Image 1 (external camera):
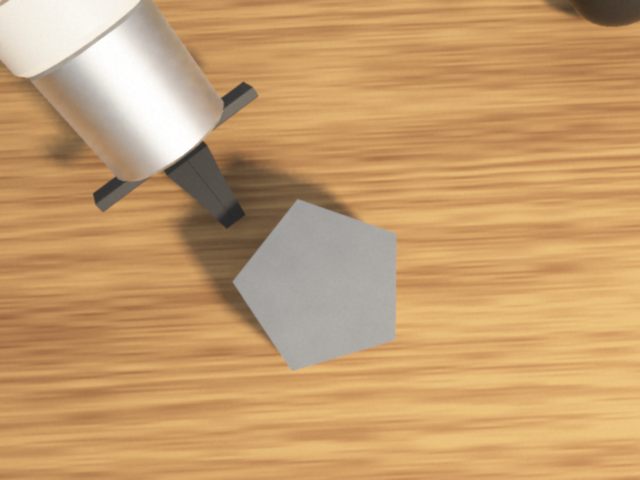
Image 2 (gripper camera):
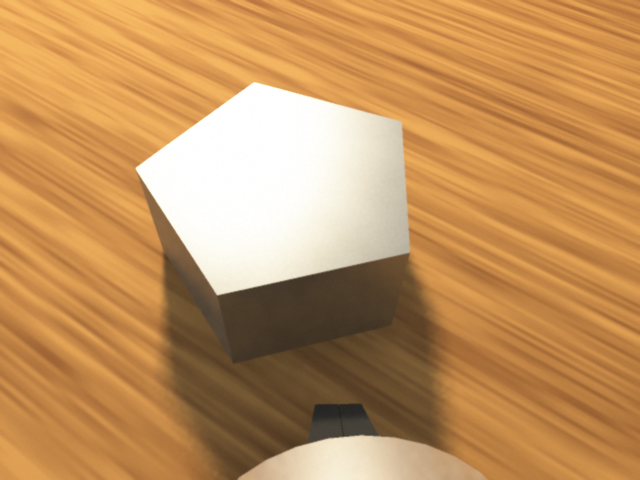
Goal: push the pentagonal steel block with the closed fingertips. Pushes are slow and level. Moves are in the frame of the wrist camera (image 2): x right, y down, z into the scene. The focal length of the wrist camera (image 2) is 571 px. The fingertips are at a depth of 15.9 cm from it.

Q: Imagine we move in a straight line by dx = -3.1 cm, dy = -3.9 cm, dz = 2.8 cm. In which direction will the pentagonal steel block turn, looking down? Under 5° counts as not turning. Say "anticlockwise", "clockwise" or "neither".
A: clockwise
